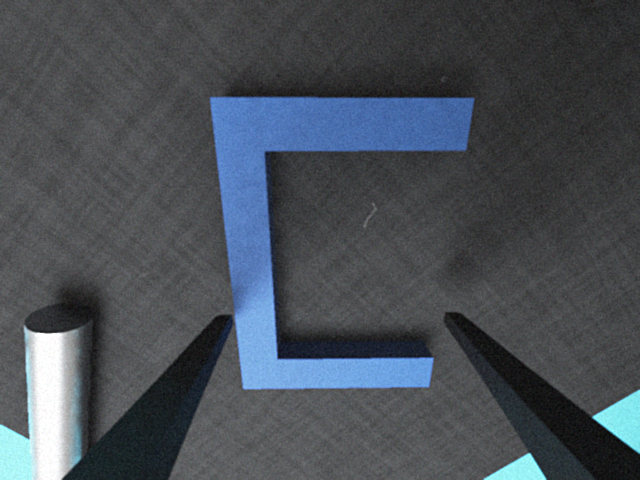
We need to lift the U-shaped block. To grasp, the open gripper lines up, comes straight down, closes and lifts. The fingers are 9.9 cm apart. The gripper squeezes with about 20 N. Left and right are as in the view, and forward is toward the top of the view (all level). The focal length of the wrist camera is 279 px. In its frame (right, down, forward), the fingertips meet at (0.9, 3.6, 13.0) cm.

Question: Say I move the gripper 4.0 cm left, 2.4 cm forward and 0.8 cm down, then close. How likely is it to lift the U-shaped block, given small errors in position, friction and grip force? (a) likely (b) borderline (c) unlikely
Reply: a
